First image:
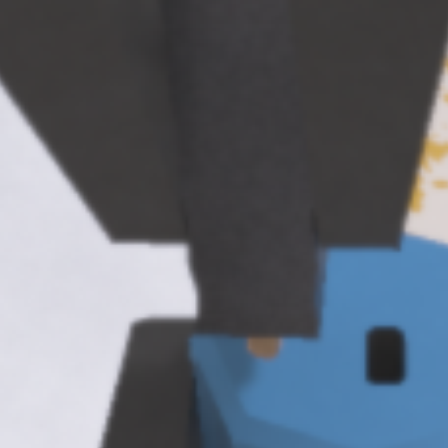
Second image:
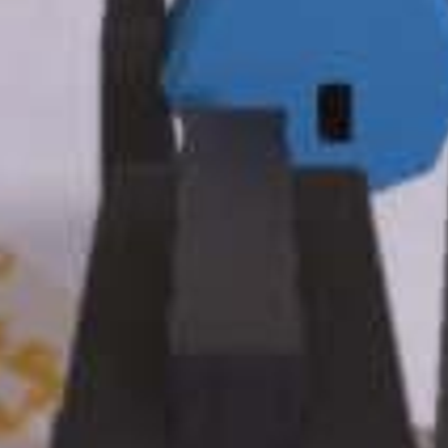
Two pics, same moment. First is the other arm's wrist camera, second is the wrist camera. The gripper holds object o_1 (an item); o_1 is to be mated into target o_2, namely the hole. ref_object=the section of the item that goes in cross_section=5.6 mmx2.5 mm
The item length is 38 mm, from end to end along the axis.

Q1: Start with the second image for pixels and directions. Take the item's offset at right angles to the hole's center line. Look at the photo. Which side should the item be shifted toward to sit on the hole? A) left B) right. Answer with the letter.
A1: B
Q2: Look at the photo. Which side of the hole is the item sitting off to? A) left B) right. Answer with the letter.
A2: A
